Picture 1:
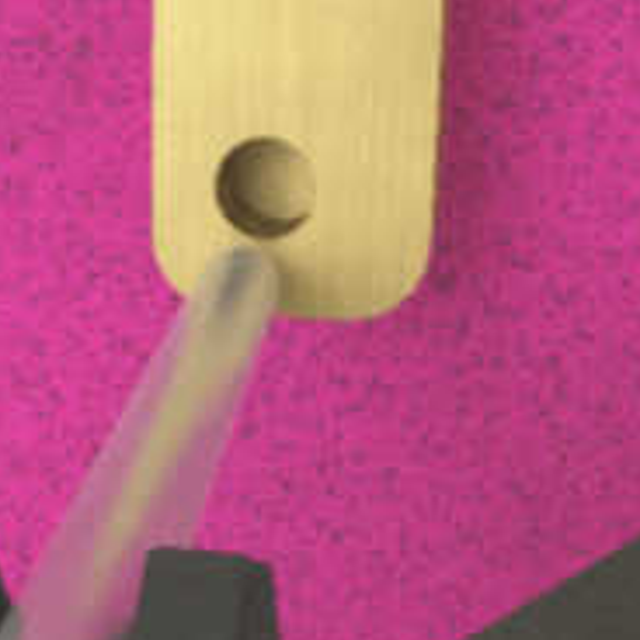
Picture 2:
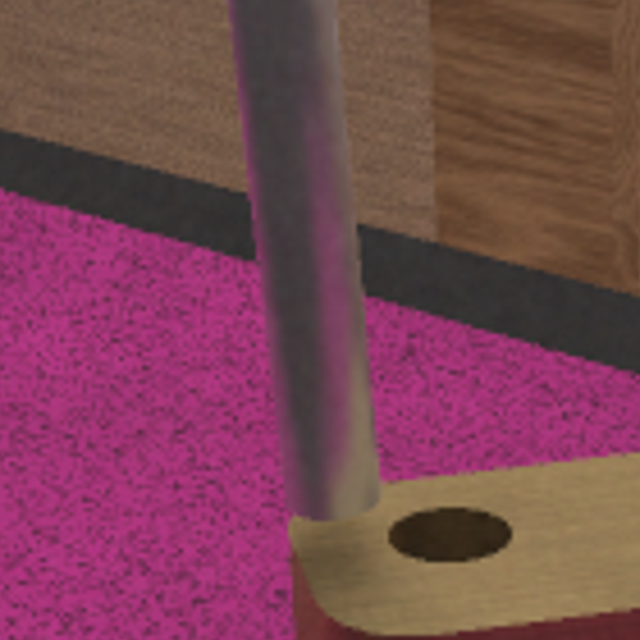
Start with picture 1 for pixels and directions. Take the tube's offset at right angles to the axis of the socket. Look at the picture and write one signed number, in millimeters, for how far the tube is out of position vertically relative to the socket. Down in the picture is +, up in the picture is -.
+13.6 mm

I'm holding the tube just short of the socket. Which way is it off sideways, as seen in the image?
Left.

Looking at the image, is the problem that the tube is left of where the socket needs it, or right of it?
It's left of it.

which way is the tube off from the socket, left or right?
left

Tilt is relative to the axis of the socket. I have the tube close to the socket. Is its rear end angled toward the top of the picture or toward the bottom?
Bottom

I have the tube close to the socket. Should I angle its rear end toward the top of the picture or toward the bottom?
Top

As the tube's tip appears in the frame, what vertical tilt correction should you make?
Tip tilted down

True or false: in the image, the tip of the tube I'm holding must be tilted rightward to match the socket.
True

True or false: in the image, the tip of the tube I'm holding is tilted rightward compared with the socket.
False
